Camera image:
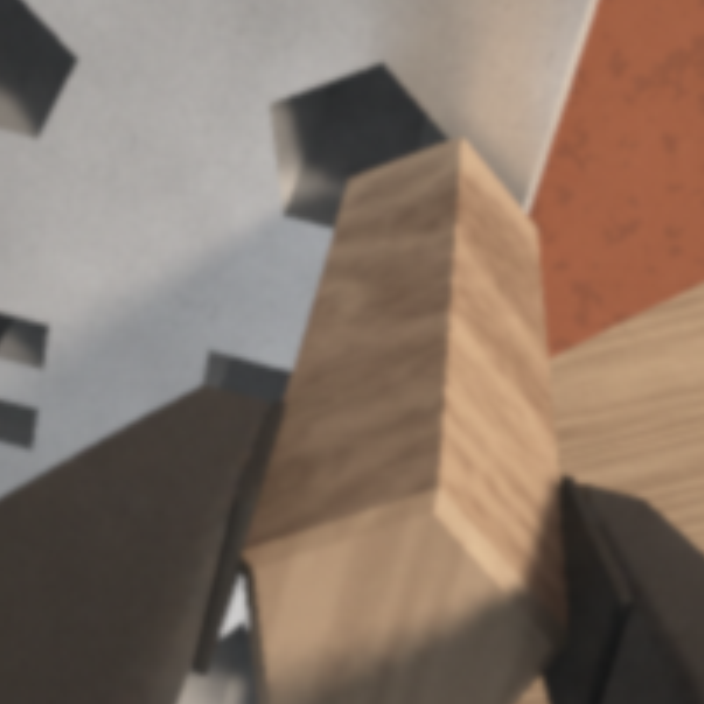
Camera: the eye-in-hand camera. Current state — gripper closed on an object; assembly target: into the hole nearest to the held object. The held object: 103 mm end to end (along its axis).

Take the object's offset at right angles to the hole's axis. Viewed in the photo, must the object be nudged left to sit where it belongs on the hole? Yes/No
Yes
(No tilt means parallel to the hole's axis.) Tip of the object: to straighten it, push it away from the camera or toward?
Toward
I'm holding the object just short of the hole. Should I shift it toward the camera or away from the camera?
I should shift it toward the camera.
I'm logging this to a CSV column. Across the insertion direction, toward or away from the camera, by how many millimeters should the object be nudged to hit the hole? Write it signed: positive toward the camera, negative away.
6.1
